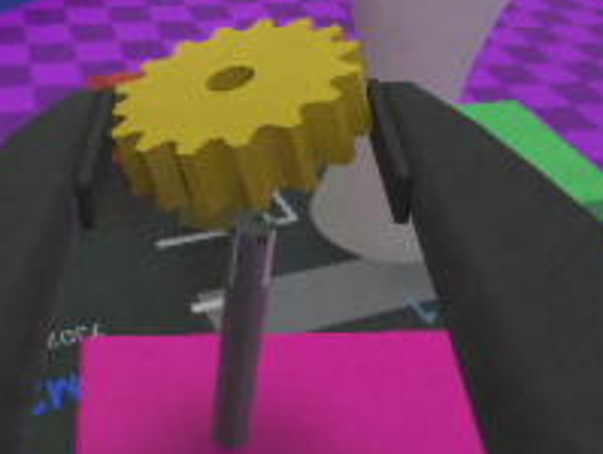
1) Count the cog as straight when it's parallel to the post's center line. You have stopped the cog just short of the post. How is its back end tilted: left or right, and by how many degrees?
Left, 20°
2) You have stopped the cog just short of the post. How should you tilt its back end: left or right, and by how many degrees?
Right, 20°
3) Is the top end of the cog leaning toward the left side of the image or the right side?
Left side
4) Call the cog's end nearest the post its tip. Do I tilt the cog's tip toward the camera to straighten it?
Yes.
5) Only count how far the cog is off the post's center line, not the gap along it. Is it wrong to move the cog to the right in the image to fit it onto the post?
No
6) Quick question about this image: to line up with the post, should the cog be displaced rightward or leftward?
It should be displaced rightward.
